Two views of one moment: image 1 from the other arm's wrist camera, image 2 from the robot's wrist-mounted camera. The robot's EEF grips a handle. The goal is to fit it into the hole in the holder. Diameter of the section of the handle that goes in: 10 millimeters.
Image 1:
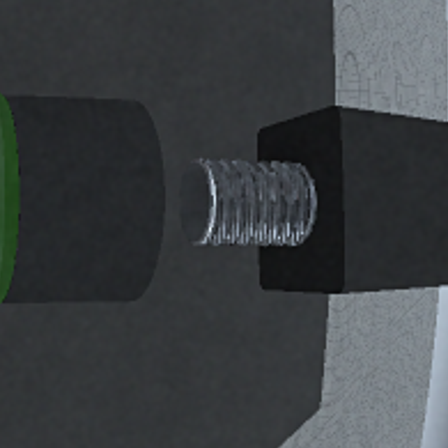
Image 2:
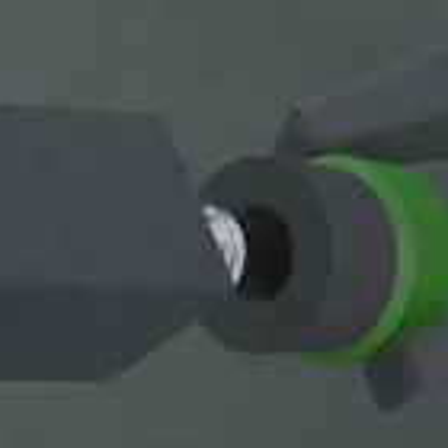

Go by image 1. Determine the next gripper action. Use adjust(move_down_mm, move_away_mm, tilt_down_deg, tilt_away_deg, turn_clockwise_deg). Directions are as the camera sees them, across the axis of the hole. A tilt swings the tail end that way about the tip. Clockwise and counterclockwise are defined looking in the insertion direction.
adjust(0.0, 0.0, 0, 0, 0)
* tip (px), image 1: (193, 201)
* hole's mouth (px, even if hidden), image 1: (129, 200)
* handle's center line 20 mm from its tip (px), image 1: (343, 205)
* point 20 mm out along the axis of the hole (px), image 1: (289, 204)
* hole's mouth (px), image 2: (253, 255)
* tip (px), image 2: (212, 253)
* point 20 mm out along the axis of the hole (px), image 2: (137, 249)
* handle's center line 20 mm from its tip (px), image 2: (84, 247)
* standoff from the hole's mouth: 8 mm
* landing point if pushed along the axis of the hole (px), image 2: (253, 255)
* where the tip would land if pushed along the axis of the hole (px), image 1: (129, 200)
